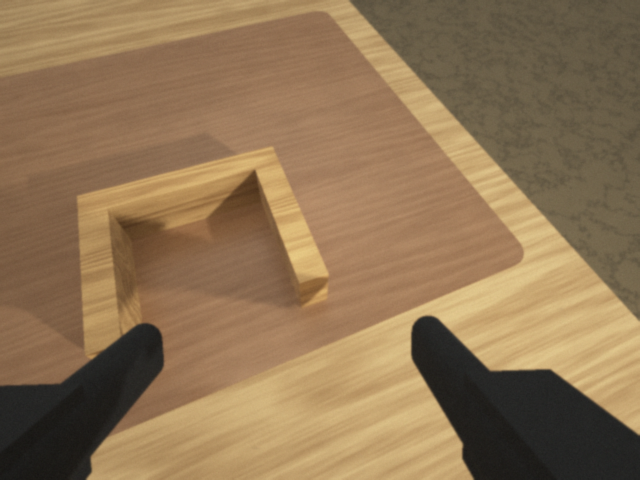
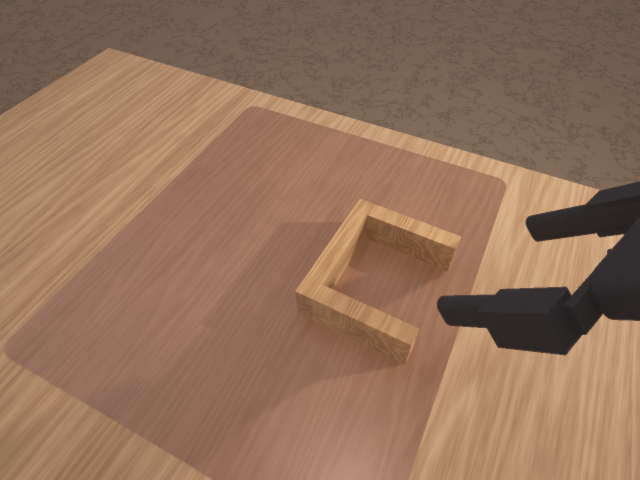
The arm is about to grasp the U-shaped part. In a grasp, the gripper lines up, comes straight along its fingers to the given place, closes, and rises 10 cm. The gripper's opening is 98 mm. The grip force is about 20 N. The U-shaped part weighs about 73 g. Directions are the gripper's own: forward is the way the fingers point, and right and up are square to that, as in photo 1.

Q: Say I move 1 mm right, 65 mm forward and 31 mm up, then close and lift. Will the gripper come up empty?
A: No.

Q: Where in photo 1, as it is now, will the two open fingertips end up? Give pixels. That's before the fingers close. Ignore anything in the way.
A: (207, 246) and (383, 243)

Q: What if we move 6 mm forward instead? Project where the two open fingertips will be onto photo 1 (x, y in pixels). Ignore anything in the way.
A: (170, 342) and (406, 335)

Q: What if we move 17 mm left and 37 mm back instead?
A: (62, 400) and (388, 390)

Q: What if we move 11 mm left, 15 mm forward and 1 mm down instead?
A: (151, 337) and (375, 331)

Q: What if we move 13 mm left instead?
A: (130, 349) and (377, 342)

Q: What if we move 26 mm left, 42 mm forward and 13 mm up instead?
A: (142, 290) and (338, 286)

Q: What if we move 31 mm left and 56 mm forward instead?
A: (145, 307) and (326, 303)

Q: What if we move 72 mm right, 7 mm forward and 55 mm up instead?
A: (342, 205) and (582, 200)

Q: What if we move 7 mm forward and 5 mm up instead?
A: (169, 331) and (406, 324)
